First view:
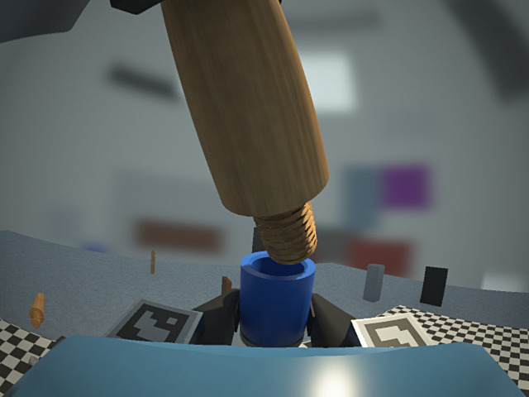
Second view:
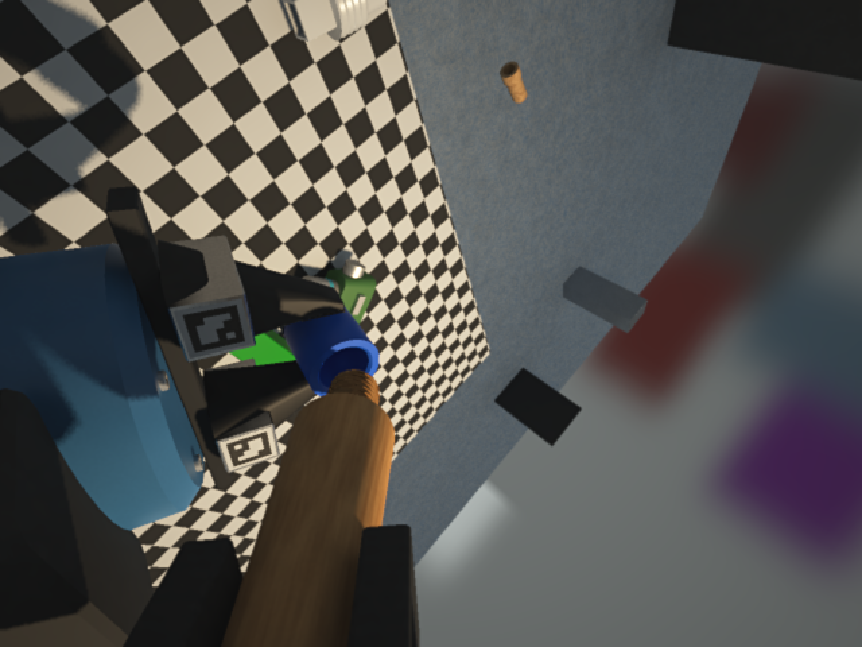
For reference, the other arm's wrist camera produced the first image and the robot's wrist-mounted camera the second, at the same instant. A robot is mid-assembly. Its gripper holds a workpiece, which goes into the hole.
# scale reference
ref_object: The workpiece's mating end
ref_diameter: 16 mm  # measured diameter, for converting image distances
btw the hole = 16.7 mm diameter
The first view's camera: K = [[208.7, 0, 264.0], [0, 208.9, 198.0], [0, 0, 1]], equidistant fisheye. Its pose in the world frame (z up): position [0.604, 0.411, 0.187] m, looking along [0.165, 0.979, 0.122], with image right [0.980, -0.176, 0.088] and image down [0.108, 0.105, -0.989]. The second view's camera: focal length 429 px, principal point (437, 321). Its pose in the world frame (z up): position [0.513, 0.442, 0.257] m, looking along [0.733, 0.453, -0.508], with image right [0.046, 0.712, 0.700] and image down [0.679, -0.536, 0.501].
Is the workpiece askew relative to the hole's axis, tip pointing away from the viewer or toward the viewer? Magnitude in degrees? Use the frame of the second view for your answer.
away, 28°
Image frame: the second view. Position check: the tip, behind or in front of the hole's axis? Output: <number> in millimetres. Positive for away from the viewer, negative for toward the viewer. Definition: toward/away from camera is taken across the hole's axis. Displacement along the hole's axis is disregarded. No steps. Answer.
4
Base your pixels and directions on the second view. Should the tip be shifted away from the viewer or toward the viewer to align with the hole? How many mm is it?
toward, 4 mm
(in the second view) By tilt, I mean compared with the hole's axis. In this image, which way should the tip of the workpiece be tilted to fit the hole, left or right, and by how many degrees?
Left, 21 degrees
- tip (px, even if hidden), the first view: (291, 245)
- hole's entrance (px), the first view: (278, 263)
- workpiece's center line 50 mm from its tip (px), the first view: (239, 67)
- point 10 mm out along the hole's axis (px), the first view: (280, 232)
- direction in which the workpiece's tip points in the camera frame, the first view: [0.27, 0.79, 0.55]
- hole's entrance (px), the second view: (346, 370)
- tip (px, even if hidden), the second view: (354, 390)
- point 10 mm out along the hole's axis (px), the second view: (359, 390)
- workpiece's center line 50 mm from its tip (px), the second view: (325, 515)
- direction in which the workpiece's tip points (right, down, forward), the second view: [-0.06, -0.36, 0.93]
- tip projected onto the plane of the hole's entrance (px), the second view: (346, 378)
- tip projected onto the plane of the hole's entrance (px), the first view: (290, 263)
